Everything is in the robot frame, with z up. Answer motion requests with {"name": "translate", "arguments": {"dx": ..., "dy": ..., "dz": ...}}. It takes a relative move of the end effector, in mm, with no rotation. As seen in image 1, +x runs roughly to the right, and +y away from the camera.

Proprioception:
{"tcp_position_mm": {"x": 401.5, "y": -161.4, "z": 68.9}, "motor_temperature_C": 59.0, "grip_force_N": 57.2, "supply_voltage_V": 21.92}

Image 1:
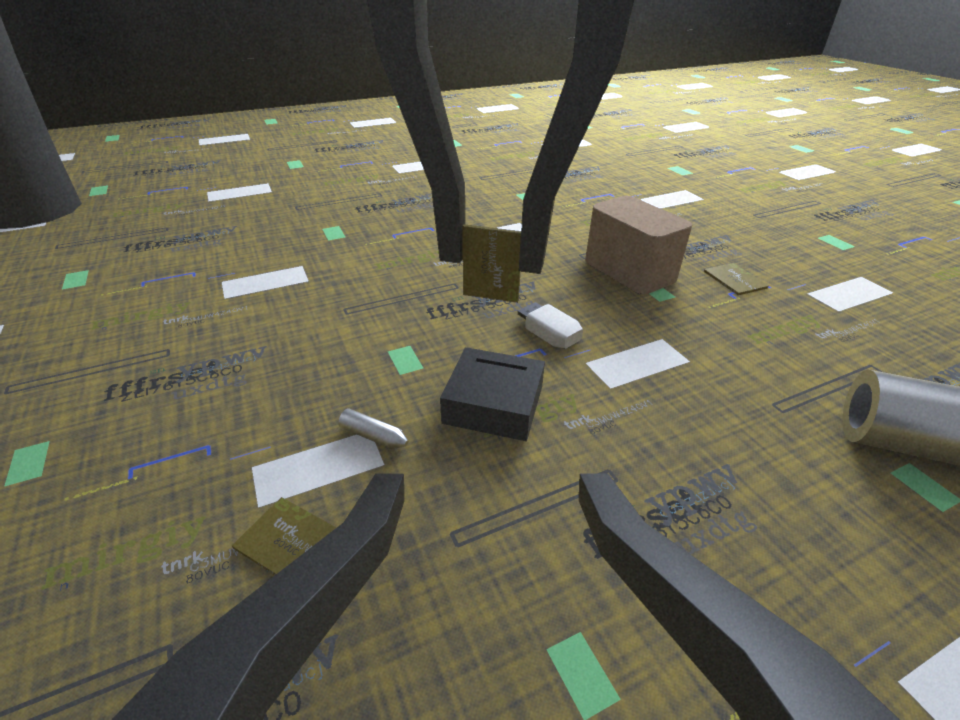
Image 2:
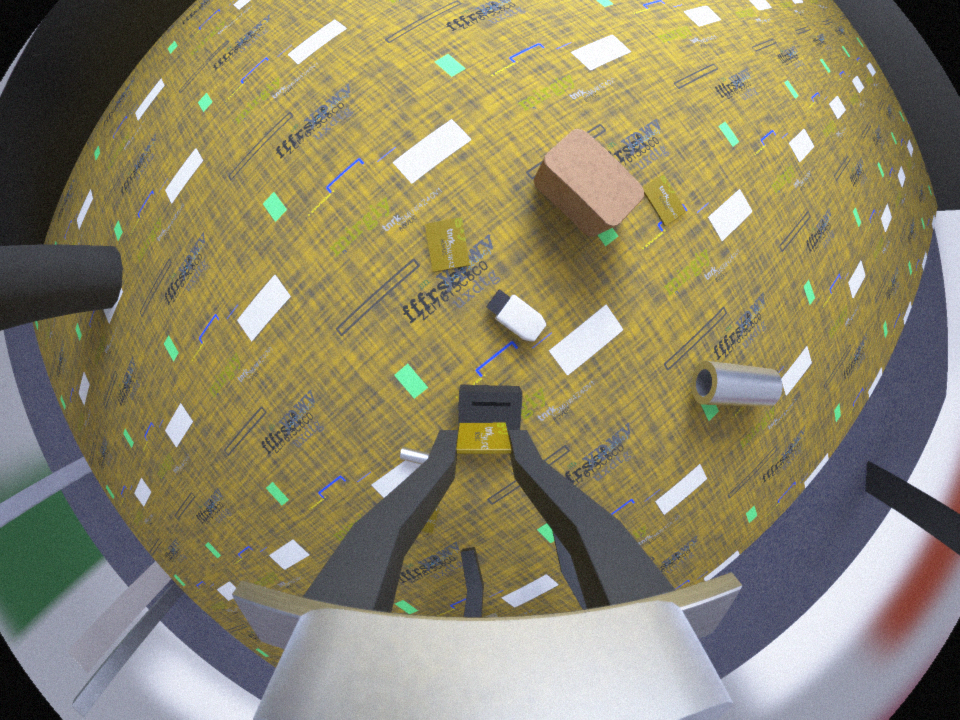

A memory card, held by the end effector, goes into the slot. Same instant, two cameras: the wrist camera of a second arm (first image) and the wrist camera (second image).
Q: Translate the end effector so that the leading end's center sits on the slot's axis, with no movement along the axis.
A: {"name": "translate", "arguments": {"dx": 5.6, "dy": -1.3, "dz": 0.0}}

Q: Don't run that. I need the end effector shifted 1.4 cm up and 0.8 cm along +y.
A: {"name": "translate", "arguments": {"dx": 0.0, "dy": 8.0, "dz": 14.0}}
